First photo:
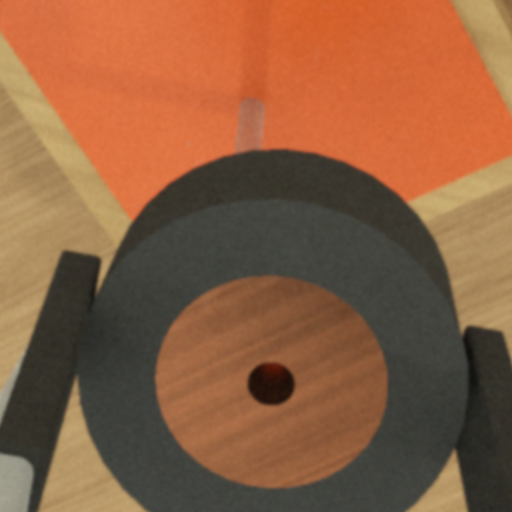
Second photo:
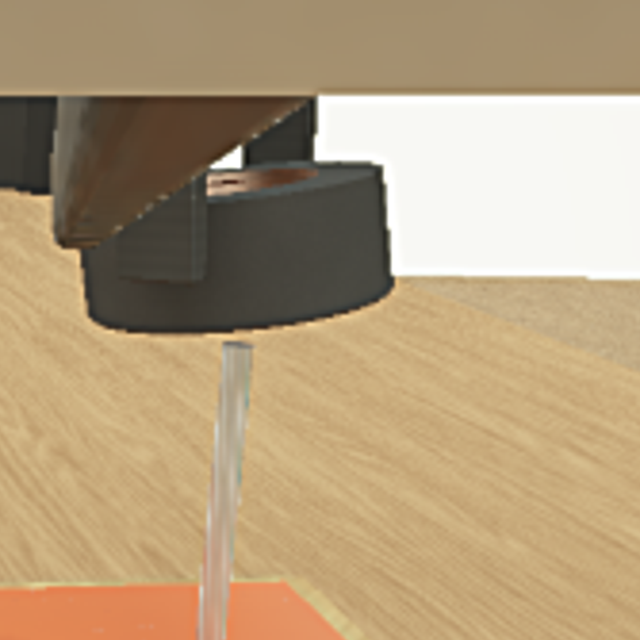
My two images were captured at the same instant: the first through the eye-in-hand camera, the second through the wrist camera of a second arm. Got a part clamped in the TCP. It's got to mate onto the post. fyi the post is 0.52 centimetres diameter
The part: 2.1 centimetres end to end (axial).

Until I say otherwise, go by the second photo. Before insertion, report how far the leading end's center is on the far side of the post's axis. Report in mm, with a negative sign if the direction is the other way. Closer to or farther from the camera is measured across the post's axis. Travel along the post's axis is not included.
7.4
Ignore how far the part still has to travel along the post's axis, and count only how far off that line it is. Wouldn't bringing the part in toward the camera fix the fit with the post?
Yes
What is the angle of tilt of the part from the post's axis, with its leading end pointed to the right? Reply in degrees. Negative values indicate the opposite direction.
11
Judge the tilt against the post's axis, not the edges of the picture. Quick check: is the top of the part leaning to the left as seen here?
Yes.
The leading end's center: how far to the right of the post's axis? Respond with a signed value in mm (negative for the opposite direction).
-0.8
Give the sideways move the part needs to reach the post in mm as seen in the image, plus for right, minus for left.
+0.8 mm
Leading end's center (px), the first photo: (279, 312)
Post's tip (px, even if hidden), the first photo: (233, 295)
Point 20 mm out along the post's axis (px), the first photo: (225, 383)
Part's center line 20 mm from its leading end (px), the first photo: (271, 380)
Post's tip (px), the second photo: (238, 344)
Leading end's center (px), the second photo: (238, 301)
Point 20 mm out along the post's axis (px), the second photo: (250, 228)
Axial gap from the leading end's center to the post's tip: 6.0 mm
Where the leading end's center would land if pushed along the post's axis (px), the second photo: (234, 335)
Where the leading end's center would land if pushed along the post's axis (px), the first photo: (280, 288)
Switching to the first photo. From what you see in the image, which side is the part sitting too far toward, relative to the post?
The right
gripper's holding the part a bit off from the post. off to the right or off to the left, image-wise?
to the right
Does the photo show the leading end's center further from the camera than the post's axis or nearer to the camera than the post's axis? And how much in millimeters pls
Nearer, 2.1 mm
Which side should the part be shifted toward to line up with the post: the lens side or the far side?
the far side
